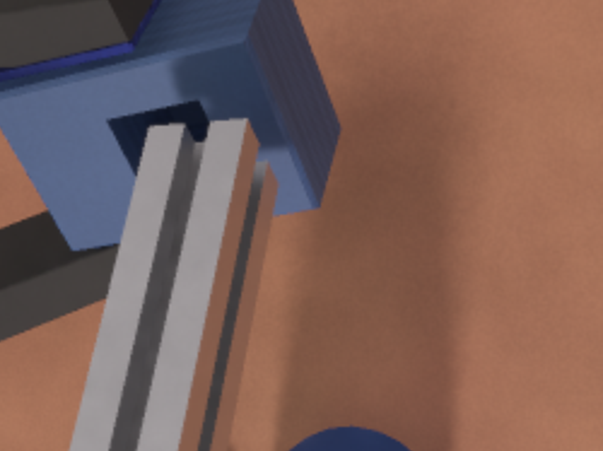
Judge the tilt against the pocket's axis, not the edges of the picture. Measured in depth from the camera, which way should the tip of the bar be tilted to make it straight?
Away from the camera
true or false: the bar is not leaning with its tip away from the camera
true
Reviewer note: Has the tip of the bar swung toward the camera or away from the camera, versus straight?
The tip has swung 14° toward the camera.
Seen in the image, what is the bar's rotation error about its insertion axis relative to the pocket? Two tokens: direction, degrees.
clockwise 6
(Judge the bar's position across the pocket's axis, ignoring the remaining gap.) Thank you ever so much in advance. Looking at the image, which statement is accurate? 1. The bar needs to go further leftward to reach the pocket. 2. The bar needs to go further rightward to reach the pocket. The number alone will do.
1
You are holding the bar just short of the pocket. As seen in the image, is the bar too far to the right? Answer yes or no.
Yes
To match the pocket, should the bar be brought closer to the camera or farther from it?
Farther
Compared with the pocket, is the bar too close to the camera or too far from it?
Too close
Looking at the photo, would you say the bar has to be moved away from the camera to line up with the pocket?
Yes
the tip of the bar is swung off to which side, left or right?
left
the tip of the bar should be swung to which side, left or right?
right
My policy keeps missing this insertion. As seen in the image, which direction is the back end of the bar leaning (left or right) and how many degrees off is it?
Right, 7 degrees
